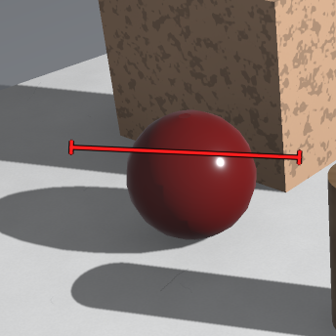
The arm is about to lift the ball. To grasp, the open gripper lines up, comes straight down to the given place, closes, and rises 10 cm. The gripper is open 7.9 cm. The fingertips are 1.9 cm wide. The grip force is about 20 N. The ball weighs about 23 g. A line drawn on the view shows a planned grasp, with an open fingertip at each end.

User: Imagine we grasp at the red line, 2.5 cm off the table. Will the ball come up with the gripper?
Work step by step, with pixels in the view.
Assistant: Open fingertips: (71, 147) and (299, 157)
Way in: clear.
The fingers overlap it by 1.7 cm from their tips.
Width at the pads: 4.0 cm
Once gripped, the pads press on it about 10° from head-on.
Weight: about 23 g
Center of mass: (191, 175), 0.8 cm horizontally from the middle of where it's gripped
The pads can hold that.
Answer: Yes.
